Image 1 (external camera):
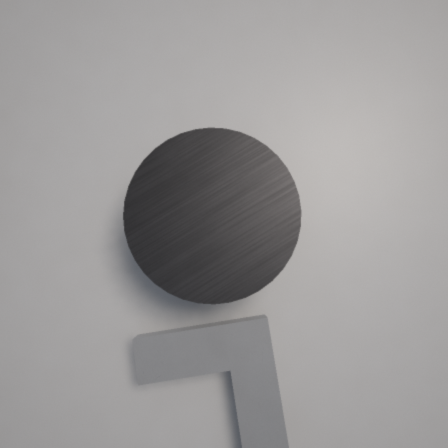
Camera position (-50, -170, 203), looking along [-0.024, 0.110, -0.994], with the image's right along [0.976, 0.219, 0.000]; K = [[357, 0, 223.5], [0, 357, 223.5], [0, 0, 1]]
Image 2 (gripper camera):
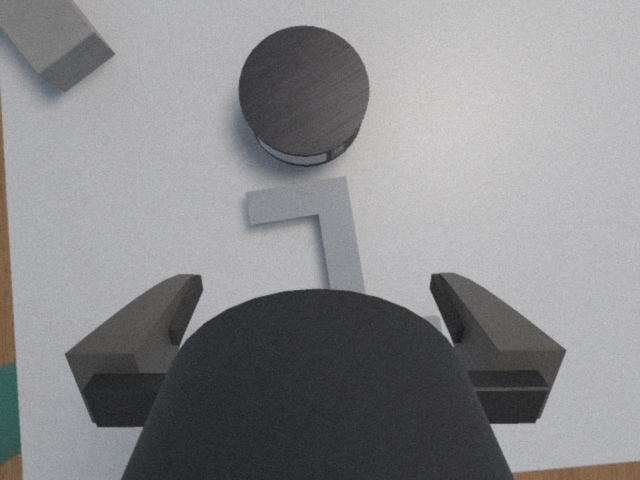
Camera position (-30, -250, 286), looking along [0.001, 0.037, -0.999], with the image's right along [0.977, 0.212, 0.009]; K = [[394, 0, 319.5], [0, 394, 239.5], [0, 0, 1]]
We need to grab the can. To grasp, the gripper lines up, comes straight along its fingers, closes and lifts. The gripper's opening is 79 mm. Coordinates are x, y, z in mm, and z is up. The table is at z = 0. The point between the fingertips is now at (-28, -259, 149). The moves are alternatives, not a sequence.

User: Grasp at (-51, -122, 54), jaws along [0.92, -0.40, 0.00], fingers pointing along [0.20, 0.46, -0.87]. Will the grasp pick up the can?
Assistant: No.

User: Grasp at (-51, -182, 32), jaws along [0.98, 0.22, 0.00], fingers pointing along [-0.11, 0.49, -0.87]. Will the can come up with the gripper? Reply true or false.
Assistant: false

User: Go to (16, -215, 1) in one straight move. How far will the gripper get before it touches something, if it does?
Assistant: About 147 mm
